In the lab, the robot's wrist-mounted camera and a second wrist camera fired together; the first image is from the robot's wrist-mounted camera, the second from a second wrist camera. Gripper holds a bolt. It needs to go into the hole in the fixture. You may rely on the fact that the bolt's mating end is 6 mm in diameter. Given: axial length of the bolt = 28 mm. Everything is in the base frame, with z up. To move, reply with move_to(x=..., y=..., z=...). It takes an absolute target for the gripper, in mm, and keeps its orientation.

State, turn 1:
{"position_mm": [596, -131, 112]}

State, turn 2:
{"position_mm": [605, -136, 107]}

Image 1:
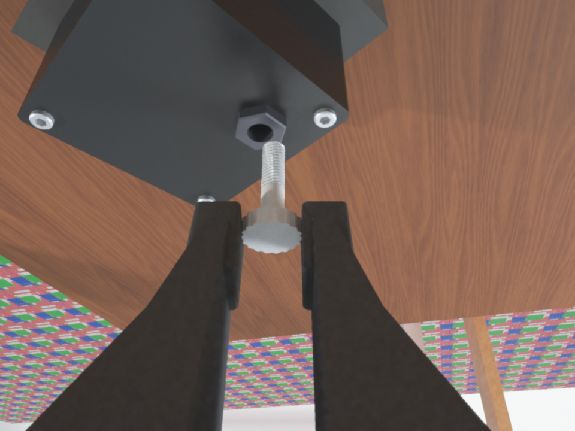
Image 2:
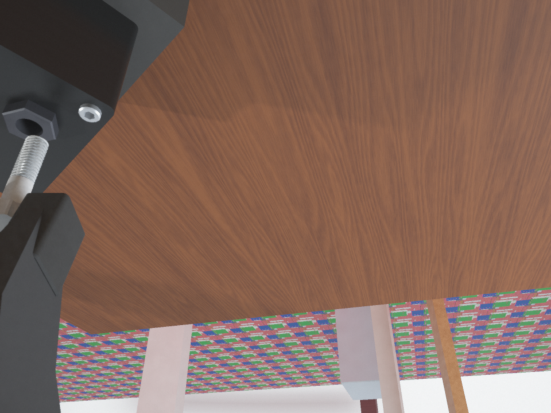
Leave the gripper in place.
move_to(x=605, y=-136, z=107)

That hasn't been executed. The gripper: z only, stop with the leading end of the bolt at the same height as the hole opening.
move_to(x=605, y=-136, z=102)

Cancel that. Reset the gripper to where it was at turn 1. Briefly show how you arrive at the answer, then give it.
Now at [605, -136, 107]
Move by [-9, 5, 5]
x: 605 - 9 = 596
y: -136 + 5 = -131
z: 107 + 5 = 112
=> move_to(x=596, y=-131, z=112)
